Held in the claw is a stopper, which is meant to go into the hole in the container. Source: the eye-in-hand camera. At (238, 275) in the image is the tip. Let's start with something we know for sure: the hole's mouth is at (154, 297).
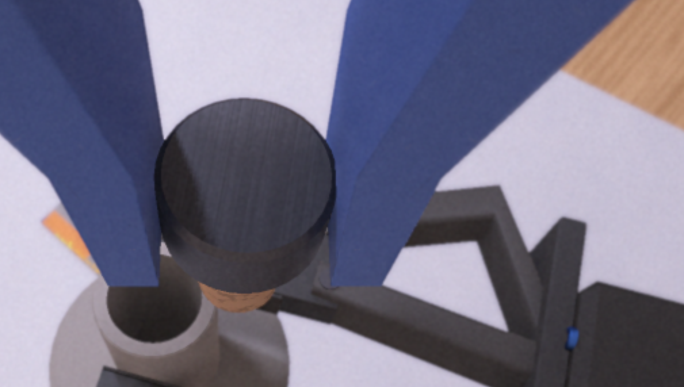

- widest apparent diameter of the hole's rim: 96 px
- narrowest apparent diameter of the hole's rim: 88 px
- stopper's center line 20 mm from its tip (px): (241, 228)
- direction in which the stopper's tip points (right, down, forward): [-0.04, 0.33, 0.94]
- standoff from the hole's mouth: 12.1 mm
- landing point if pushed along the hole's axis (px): (237, 299)
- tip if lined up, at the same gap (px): (148, 273)

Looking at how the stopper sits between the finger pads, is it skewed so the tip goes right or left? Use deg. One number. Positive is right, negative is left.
-2

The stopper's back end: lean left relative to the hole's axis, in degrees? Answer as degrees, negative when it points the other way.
-1

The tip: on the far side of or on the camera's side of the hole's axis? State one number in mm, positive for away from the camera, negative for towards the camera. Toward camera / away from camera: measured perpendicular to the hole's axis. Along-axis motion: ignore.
-2.1

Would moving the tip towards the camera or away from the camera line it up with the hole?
away

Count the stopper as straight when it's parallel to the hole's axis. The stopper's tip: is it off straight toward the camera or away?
Away, by 2°.

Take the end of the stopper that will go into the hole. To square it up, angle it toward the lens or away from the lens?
Toward the lens
